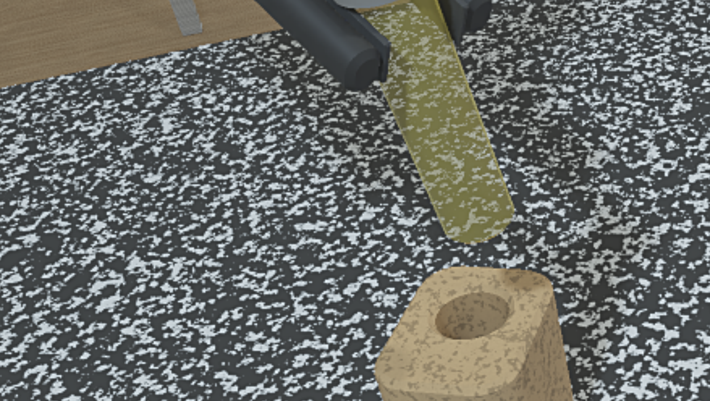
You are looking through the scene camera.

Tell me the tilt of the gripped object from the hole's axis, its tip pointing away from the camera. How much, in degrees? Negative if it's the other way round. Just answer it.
5
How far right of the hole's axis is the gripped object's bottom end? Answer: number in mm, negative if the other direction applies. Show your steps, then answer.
Tip at [480, 220], hole at [471, 310]
Gap along the axis ≈ 32.2 mm
Pushed straight in, it lands at [504, 329]
Its miss has a component of 28.1 px right
Scale that way ≈ 4.16 px/mm
Offset = 28.1 / 4.16 = 6.8 mm
So: 6.8
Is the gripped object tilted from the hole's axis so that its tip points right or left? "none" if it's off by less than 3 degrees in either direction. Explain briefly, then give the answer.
Tip at [480, 220]
50 mm back along its center line: [403, 30]
If it were straight, that would be at [433, 13]
The difference has a component of 33.5 px left
At about 5.22 px/mm, that's 33.5 / 5.22 = 6.4 mm
Its rear end leans asin(6.4 / 50) = 7° that way, so its tip points right
So: Right
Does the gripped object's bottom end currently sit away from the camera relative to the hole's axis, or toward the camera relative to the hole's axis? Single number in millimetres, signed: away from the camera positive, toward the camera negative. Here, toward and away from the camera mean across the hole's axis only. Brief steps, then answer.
Tip at [480, 220], hole at [471, 310]
Gap along the axis ≈ 32.2 mm
Pushed straight in, it lands at [504, 329]
Its miss has a component of 25.5 px toward the camera
Scale that way ≈ 2.56 px/mm
Offset = 25.5 / 2.56 = 10.0 mm
So: -10.0
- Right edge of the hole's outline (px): [507, 302]
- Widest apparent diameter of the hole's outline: 76 px
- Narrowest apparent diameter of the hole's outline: 46 px
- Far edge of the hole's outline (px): [466, 289]
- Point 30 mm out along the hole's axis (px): [446, 211]
